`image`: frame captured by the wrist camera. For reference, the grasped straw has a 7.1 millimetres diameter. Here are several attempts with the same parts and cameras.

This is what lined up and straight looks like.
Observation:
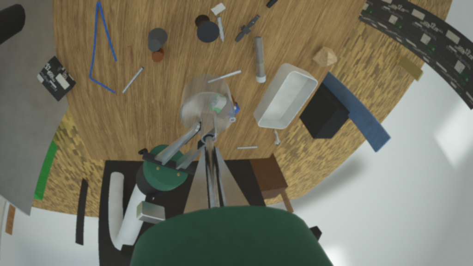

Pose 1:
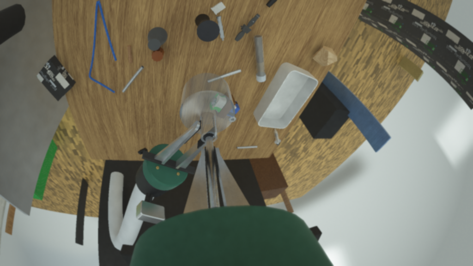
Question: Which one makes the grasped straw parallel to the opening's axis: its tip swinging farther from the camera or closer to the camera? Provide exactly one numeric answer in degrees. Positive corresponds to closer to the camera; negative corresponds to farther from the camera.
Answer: 0

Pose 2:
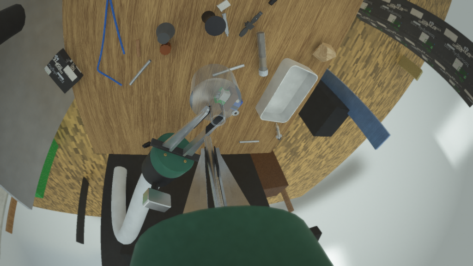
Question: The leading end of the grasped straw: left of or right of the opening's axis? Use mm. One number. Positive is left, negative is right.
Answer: 12.8
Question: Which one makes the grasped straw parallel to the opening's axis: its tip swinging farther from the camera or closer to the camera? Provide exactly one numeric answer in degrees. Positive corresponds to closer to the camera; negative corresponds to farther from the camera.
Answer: -3

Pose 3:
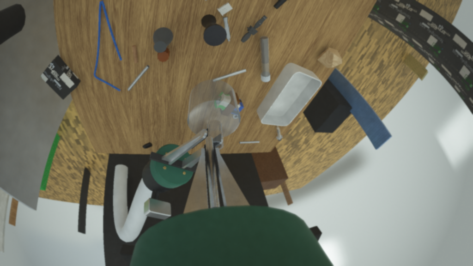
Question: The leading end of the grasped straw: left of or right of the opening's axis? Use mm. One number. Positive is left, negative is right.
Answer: 6.5
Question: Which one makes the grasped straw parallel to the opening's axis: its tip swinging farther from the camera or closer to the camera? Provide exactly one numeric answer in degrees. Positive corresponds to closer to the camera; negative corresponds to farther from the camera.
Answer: 4

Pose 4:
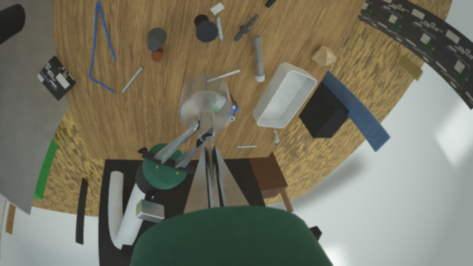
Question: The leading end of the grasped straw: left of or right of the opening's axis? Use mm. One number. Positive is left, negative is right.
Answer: -1.6
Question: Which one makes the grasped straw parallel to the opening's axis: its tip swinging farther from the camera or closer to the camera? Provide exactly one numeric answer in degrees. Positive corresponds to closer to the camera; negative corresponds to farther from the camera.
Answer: 0

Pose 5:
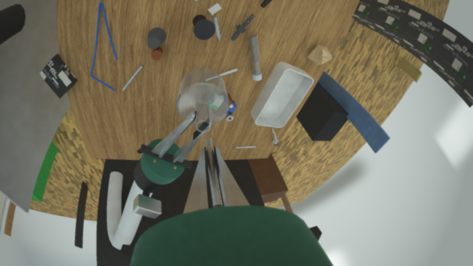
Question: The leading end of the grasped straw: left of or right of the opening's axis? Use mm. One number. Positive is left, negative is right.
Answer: -4.1
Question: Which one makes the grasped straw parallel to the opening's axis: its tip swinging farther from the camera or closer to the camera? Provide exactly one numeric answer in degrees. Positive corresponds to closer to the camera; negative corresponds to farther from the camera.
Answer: 2

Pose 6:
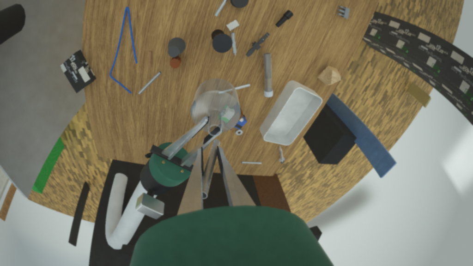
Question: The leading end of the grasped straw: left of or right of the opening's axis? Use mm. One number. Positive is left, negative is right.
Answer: -2.3
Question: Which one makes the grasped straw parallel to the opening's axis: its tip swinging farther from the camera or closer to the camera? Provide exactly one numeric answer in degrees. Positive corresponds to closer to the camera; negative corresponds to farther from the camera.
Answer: 10

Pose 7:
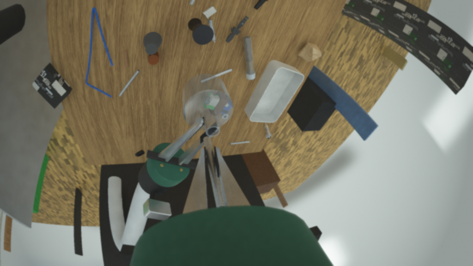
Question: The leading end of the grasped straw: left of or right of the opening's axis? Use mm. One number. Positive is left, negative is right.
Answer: 7.9
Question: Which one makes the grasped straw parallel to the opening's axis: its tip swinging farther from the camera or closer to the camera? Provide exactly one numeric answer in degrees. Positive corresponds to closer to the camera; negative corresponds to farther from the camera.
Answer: 0
